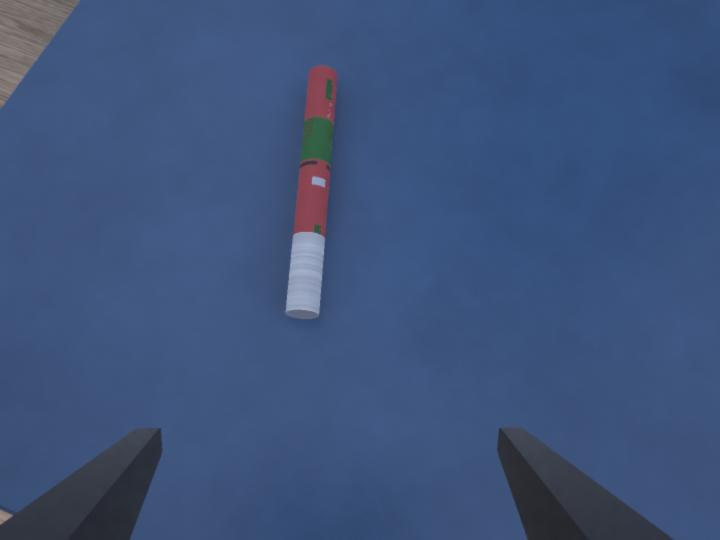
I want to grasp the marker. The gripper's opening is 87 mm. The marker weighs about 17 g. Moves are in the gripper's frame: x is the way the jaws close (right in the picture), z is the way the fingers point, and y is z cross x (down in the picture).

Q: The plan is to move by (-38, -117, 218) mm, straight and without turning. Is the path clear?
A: Yes

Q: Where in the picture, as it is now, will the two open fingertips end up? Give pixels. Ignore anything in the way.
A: (186, 40) and (345, 44)

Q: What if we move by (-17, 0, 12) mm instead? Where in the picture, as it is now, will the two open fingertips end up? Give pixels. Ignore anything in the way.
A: (112, 417) and (428, 416)
